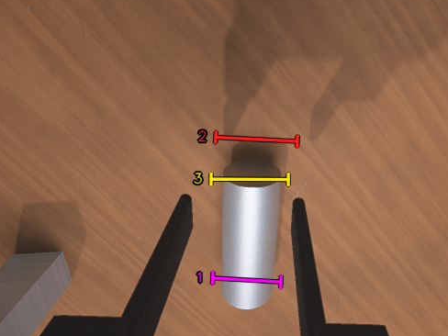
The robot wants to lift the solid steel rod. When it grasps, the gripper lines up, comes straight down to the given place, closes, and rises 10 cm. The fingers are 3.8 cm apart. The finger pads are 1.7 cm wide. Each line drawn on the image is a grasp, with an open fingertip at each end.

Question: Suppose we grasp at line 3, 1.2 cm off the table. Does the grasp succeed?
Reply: Yes
